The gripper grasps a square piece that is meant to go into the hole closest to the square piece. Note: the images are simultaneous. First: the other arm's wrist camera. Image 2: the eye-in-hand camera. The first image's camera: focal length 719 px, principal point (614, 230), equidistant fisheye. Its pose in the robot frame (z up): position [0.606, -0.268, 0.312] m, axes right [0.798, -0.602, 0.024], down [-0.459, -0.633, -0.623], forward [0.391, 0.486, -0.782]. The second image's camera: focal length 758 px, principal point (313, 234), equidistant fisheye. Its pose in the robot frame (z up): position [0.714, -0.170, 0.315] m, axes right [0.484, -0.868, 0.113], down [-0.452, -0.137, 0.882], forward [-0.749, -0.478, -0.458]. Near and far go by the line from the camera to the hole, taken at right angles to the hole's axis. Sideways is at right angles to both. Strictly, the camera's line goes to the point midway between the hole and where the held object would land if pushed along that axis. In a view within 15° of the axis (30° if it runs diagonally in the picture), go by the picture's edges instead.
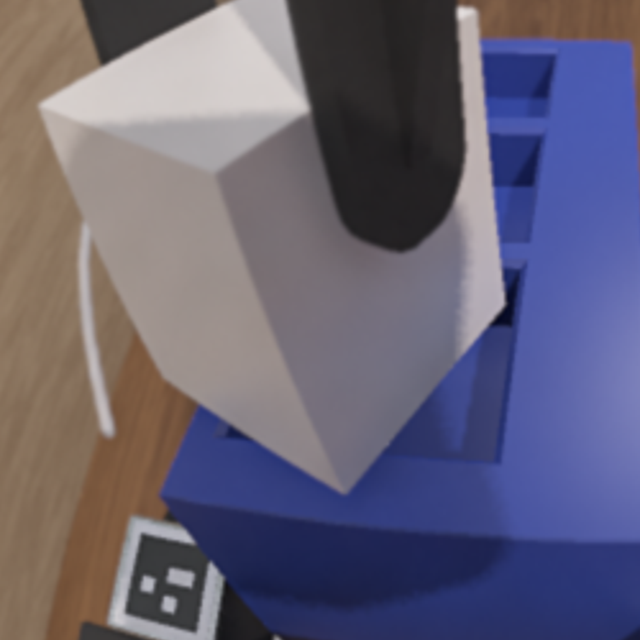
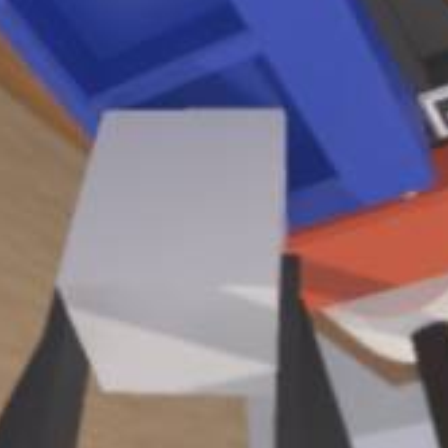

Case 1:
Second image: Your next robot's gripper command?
Twist the square piece 25° counterclockwise, as seen from its back end. Move the square piece 4 mm right and 5 mm closer to the camera. Then guide it straight in.

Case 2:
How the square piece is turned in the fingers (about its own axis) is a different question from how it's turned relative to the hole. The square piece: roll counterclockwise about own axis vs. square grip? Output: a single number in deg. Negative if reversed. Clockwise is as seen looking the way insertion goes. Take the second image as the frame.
0
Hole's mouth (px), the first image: (380, 341)
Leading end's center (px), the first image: (328, 343)
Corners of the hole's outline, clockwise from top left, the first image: (303, 255), (520, 263), (493, 457), (221, 431)
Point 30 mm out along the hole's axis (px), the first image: (331, 122)
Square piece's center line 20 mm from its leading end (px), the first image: (284, 206)
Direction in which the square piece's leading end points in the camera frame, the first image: [-0.01, 0.80, 0.60]
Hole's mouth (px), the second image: (223, 151)
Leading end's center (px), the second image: (201, 174)
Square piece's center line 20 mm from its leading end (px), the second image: (189, 258)
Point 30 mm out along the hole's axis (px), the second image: (212, 282)
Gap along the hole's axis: 1 mm
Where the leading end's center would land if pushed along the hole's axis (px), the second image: (201, 169)
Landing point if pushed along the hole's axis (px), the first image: (331, 351)
